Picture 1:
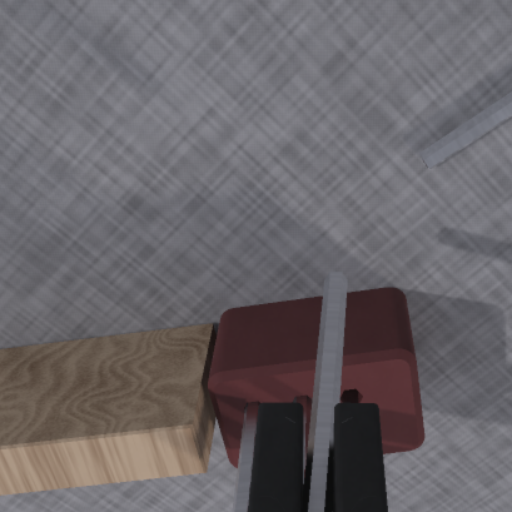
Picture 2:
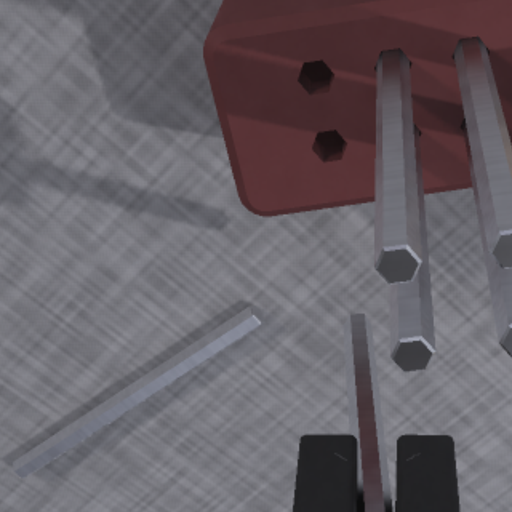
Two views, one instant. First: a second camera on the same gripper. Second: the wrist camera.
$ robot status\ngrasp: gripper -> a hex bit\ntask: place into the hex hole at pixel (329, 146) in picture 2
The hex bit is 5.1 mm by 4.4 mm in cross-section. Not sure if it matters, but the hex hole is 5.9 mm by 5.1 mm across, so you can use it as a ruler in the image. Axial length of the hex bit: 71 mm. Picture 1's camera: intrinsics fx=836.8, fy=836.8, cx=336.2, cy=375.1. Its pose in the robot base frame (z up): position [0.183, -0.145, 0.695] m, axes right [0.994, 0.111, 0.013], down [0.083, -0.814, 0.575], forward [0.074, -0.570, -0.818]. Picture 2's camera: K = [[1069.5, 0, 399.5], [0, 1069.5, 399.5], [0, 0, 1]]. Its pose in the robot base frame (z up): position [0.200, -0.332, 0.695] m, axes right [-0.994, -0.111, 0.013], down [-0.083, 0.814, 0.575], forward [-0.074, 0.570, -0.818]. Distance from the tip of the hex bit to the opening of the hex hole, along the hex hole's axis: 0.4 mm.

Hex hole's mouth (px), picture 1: (351, 397)
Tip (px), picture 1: (336, 278)
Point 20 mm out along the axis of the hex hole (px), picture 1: (353, 450)
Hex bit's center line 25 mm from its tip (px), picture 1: (330, 349)
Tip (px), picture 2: (357, 324)
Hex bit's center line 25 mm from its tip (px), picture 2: (363, 392)
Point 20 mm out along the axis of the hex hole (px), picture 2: (323, 198)
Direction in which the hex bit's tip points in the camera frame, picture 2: [-0.07, -0.49, 0.87]
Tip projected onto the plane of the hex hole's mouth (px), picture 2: (357, 323)
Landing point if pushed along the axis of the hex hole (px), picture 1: (336, 278)

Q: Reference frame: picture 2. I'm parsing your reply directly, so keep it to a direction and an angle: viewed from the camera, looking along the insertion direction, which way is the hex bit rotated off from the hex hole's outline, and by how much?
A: clockwise 9.4°

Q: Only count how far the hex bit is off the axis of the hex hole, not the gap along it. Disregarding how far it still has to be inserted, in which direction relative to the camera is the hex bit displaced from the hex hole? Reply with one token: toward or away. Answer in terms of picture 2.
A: away

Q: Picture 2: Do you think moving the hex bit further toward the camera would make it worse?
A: No

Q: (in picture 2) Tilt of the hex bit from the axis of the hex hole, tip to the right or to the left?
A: Left

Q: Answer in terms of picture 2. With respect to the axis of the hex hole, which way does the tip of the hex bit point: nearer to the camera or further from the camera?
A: Further

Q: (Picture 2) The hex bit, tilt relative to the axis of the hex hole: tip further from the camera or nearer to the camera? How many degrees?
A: Further, 5.7°

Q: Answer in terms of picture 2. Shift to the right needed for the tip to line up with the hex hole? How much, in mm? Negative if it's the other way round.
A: -6.6

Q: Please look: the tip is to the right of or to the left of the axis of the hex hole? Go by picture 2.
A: Right

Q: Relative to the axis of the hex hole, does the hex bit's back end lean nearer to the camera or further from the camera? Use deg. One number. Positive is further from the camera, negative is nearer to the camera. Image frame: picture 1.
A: 5.2
